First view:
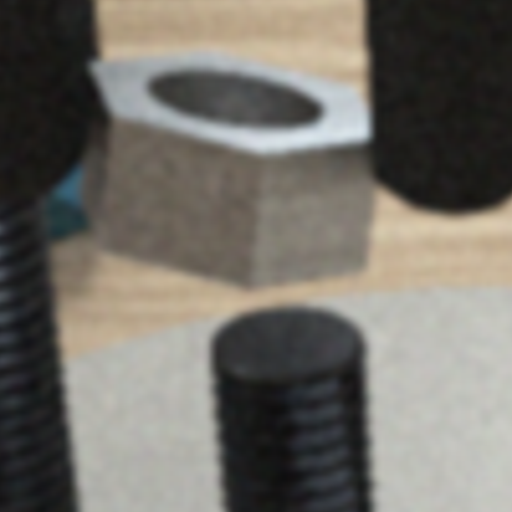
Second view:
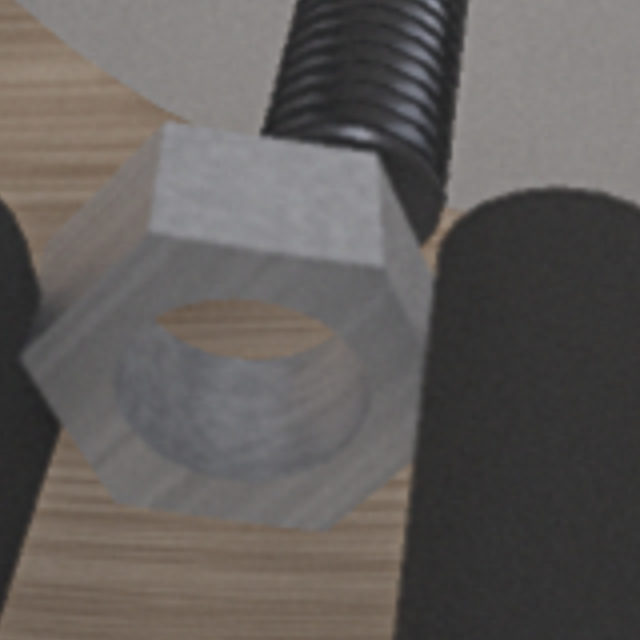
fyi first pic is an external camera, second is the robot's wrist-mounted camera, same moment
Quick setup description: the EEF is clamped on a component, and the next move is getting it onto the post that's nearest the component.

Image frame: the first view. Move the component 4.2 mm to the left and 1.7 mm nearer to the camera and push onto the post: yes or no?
No. That move goes the wrong way. Swing the component's tail end 10° to the left and 6° nearer to the camera, pivoting on its leading end. Move the component 4.2 mm to the right and 1.7 mm nearer to the camera. Then slide it straight on.
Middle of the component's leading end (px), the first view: (222, 236)
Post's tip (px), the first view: (287, 339)
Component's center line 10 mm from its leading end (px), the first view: (236, 102)
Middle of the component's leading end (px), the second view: (247, 274)
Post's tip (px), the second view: (344, 202)
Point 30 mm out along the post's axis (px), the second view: (266, 626)
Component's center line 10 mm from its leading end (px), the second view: (241, 392)
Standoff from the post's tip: 7.6 mm
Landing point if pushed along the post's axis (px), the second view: (269, 184)
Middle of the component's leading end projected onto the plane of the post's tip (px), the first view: (229, 330)
